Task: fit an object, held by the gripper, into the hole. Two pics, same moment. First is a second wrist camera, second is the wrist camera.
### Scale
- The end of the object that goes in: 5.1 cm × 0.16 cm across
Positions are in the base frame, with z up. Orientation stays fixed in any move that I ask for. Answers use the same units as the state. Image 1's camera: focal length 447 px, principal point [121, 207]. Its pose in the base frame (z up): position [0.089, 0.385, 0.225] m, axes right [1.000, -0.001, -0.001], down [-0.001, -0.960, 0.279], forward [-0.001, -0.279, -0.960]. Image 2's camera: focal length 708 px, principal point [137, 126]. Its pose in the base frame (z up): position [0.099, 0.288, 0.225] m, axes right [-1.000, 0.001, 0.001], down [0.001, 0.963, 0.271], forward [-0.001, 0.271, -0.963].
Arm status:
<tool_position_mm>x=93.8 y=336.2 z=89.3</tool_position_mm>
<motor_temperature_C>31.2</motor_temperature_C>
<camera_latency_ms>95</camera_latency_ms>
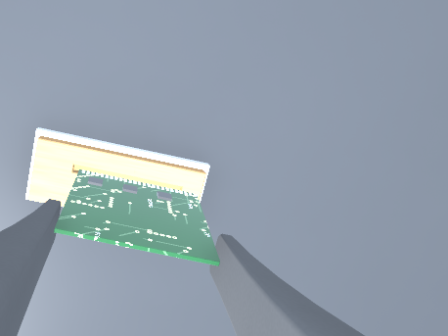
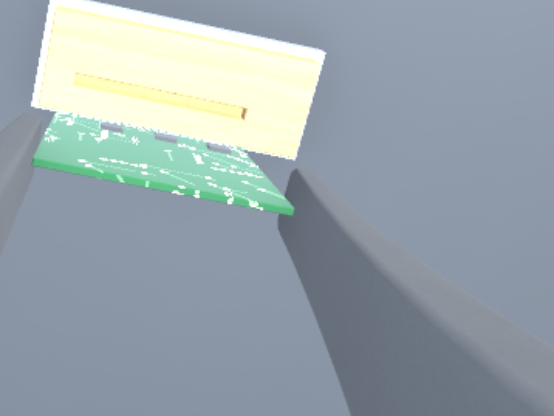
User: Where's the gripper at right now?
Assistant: x=93.8 y=336.2 z=89.3
